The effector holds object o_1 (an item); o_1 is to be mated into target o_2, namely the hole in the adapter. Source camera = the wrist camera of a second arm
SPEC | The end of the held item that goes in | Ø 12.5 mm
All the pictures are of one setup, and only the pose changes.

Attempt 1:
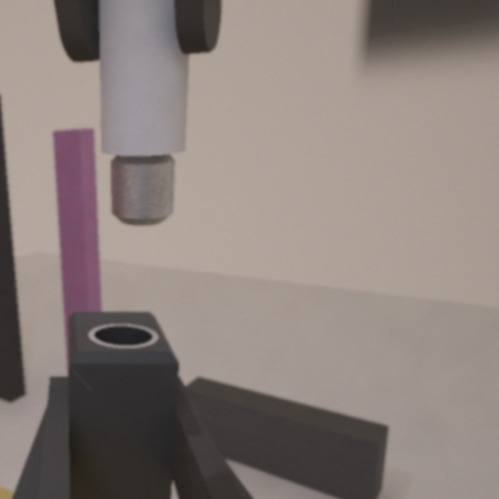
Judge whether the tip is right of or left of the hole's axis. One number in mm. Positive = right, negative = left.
3.1
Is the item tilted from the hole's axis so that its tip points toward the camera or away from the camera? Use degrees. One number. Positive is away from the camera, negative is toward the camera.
6
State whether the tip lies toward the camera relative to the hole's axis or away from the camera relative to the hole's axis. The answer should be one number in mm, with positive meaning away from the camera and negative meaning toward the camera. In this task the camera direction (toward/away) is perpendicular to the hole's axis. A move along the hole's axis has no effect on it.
-2.9
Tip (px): (141,220)

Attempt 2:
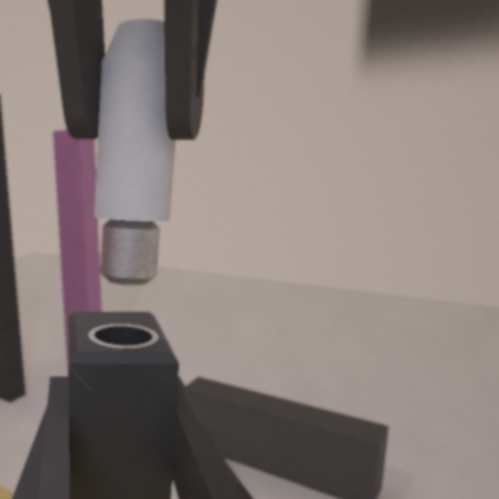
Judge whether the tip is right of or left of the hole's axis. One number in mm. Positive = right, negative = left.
0.6
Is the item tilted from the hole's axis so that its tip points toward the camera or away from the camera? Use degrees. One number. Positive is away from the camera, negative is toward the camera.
-4
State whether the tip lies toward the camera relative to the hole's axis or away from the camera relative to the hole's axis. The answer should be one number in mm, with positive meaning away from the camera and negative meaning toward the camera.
2.3
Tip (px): (127,281)

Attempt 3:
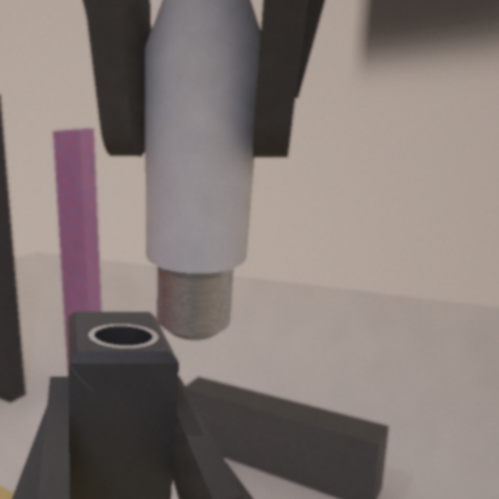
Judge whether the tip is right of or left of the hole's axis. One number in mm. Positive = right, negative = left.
13.4
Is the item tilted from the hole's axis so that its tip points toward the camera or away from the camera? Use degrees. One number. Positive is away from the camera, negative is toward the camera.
10
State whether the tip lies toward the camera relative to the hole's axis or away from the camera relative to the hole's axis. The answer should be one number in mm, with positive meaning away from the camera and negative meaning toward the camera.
-21.0
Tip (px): (192,327)

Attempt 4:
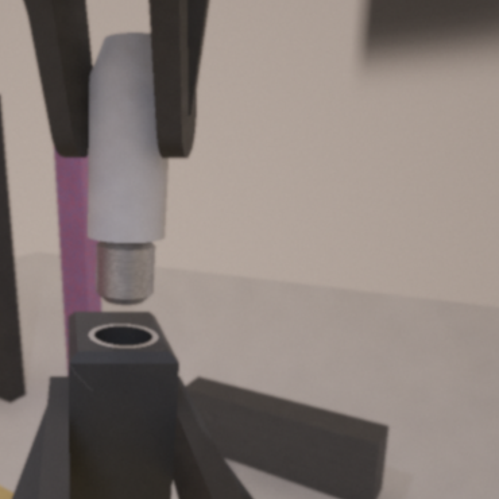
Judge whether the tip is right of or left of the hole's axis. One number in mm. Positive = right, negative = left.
0.0
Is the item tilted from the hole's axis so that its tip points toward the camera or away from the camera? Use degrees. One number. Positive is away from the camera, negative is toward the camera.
0
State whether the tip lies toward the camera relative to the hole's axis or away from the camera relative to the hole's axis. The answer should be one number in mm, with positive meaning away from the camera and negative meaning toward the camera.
-0.2
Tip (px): (124,299)

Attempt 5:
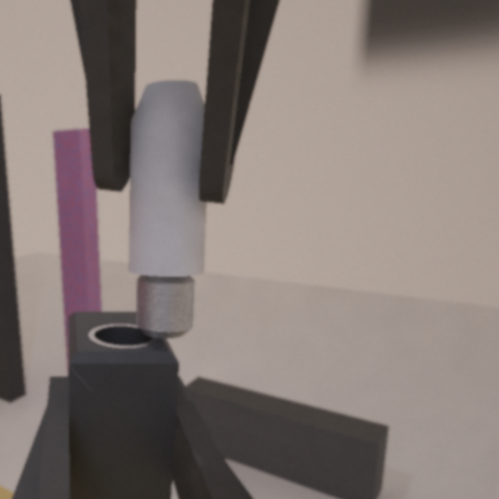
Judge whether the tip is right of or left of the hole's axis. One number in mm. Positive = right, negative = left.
8.9
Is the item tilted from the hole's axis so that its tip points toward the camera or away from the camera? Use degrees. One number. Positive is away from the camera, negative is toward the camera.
-5
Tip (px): (163,333)

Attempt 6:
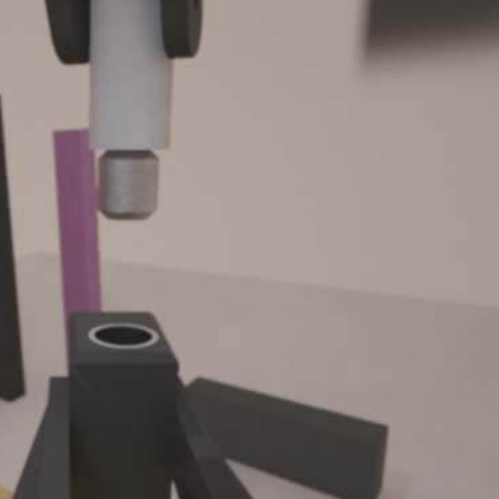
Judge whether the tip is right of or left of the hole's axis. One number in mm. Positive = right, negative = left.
0.0
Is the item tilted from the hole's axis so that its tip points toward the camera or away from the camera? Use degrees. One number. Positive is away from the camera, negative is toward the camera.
0
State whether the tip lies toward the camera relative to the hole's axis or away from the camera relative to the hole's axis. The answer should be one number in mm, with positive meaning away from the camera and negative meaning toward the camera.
0.0
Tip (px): (126,217)

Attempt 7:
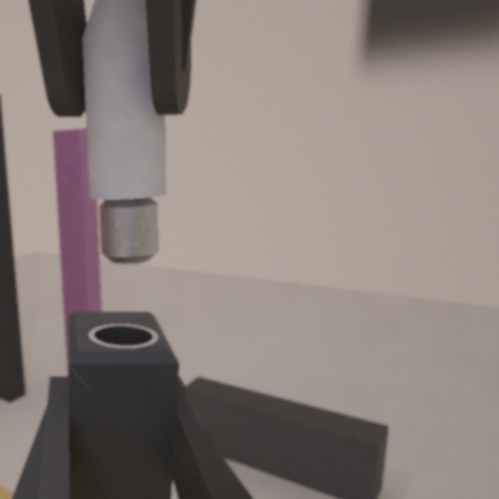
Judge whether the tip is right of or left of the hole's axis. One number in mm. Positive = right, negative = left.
0.9
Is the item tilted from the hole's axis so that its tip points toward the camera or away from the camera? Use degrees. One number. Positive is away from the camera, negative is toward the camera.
-1
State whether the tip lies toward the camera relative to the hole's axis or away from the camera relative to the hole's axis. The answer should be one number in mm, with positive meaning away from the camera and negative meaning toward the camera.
3.0
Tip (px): (129,259)

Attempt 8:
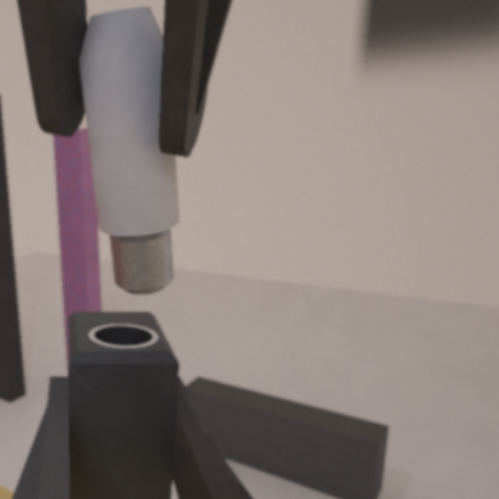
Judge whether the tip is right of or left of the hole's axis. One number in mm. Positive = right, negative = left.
4.3
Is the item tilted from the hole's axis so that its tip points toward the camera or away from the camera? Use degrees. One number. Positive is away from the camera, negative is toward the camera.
9
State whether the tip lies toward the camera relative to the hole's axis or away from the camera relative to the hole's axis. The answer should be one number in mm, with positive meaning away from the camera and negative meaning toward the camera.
-1.7
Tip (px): (144,286)
